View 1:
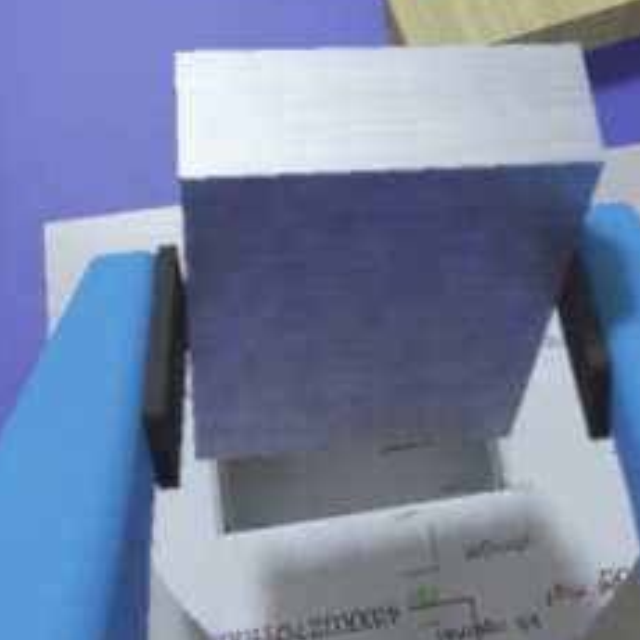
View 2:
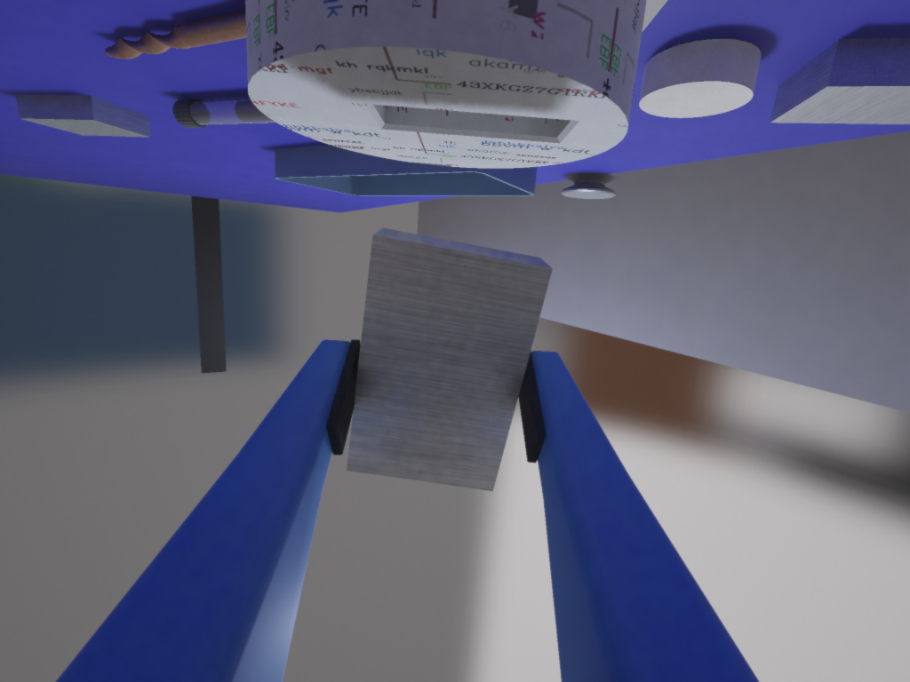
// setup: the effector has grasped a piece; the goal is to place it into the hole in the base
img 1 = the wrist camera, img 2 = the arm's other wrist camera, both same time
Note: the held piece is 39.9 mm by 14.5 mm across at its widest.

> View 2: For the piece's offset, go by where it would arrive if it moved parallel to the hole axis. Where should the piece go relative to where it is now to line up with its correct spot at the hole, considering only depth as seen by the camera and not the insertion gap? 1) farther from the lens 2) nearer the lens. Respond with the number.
2

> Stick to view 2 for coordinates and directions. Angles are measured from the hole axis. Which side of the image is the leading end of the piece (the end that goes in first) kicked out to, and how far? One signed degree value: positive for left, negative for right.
-6°

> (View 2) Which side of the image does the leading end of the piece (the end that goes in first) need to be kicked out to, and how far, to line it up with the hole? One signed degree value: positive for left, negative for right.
6°

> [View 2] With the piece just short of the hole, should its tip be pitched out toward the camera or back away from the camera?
Back away from the camera

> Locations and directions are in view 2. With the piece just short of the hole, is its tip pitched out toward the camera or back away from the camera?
Out toward the camera

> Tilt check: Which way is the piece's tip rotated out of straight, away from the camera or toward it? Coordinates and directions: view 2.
The tip is rotated 8° toward the camera.
